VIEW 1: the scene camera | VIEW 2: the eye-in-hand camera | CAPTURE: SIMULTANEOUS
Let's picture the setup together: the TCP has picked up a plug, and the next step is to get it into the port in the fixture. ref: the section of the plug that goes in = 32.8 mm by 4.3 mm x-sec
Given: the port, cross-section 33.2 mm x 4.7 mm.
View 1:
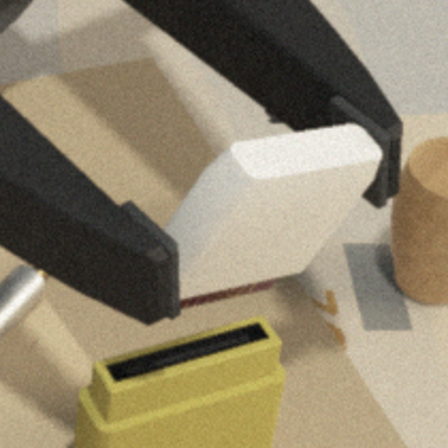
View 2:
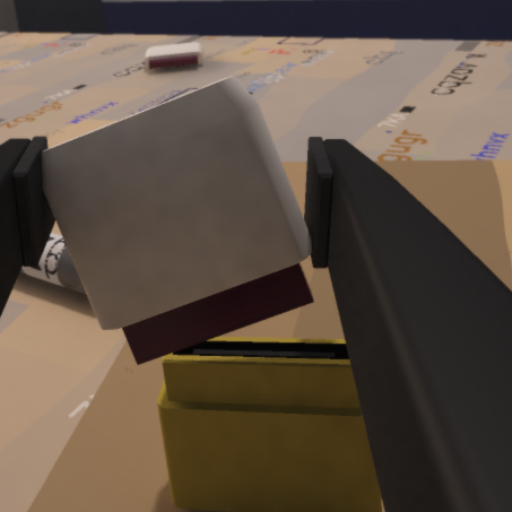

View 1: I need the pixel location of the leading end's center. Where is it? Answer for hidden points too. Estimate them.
(203, 294)
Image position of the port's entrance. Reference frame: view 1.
(188, 351)
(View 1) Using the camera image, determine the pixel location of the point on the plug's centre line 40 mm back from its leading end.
(305, 154)
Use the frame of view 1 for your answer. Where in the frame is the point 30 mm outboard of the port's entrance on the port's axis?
(206, 236)
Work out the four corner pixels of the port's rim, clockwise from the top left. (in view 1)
(104, 365), (258, 321), (270, 338), (114, 383)
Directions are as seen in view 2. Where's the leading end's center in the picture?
(225, 329)
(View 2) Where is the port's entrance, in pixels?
(262, 349)
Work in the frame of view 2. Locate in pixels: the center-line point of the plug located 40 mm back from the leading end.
(139, 118)
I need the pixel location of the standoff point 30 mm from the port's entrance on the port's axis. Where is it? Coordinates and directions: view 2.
(248, 200)
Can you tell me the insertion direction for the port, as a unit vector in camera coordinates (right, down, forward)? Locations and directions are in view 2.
[0.10, 0.94, 0.31]
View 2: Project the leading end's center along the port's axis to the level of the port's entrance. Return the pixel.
(229, 368)
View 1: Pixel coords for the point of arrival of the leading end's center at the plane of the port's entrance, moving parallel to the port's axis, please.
(198, 324)
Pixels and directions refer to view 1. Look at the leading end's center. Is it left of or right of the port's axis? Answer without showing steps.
right
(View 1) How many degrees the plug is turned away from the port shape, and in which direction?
10° counterclockwise
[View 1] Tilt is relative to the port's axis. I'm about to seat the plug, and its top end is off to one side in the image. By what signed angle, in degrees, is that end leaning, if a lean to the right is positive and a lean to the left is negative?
21°
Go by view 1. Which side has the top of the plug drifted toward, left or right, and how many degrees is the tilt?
Right, 21°
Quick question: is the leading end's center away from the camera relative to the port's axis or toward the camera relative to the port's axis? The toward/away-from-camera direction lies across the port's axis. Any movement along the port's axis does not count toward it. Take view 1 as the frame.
away
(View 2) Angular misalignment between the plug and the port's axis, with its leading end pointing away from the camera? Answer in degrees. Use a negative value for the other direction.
-14
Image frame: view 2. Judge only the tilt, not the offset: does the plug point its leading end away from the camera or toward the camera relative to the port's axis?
toward
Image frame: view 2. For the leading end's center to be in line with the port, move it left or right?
right
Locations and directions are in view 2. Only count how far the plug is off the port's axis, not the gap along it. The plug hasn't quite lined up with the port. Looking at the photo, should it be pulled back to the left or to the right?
It should be pulled back to the right.
